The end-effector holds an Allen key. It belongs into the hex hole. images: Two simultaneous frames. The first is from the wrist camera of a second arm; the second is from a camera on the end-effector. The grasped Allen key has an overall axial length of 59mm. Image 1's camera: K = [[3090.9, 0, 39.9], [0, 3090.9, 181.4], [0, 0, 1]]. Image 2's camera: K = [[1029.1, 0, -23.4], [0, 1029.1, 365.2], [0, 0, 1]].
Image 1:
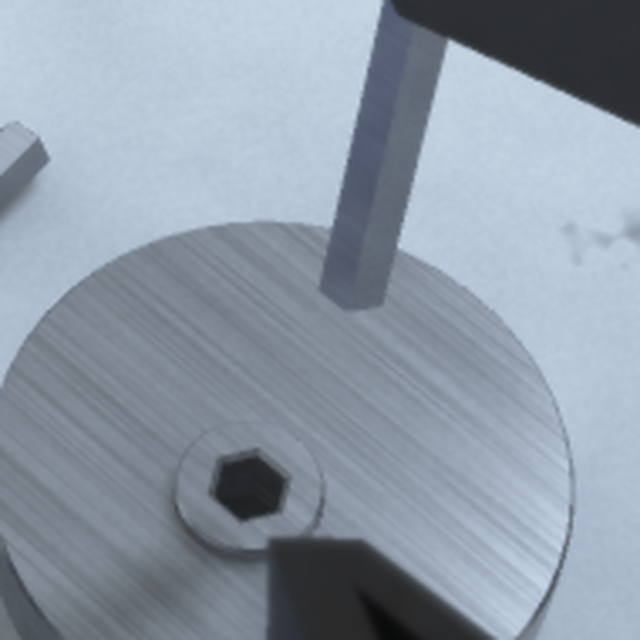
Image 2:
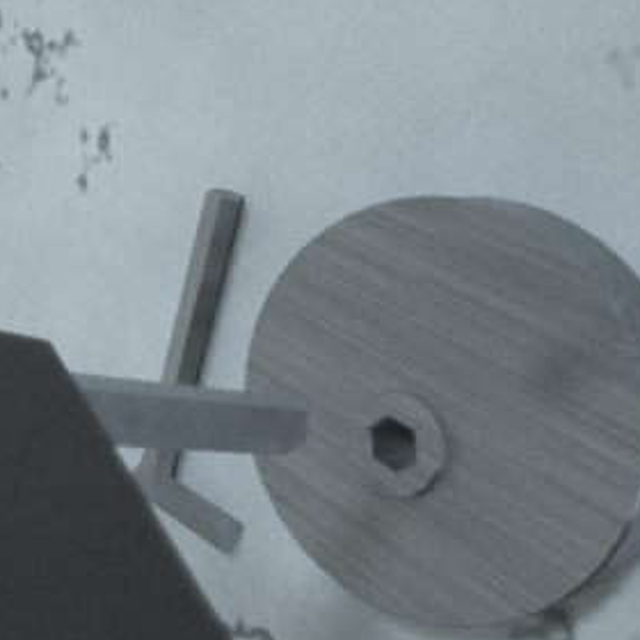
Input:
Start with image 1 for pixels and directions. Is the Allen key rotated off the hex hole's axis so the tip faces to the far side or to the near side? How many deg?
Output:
10° to the near side
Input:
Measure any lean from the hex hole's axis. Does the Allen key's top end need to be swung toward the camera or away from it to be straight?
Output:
The top end needs to be swung toward the camera.
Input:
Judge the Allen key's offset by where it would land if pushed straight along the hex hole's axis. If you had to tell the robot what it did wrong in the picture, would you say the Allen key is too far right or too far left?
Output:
I'd say it's too far right.
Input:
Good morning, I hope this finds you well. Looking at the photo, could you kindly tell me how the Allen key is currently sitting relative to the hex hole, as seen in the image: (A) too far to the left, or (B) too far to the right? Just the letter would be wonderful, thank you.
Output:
B
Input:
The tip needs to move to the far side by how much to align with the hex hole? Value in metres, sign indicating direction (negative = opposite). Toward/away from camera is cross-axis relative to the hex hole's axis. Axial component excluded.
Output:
-0.006
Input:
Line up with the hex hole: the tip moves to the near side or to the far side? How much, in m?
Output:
0.006 m to the near side
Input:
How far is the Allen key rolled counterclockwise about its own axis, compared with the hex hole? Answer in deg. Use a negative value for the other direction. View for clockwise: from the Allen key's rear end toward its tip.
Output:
-1
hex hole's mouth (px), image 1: (249, 485)
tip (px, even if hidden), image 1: (352, 288)
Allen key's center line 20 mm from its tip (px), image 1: (389, 135)
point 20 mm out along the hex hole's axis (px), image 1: (265, 380)
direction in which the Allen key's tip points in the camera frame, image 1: [-0.08, 0.68, 0.73]
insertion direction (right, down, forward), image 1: [-0.01, 0.56, 0.83]
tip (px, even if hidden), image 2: (288, 425)
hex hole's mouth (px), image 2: (390, 446)
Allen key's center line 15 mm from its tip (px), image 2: (200, 418)
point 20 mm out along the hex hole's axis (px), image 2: (297, 466)
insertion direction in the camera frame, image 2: [0.81, -0.08, 0.58]
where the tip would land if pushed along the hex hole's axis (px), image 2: (428, 399)
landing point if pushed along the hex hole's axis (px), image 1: (324, 445)
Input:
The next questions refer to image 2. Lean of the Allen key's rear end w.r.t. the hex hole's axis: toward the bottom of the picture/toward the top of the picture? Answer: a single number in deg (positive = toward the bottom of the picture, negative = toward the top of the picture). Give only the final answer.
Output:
-9
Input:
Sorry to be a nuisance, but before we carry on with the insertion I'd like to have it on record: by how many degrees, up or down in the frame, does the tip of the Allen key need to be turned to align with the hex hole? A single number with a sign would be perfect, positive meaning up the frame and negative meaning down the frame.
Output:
+9°
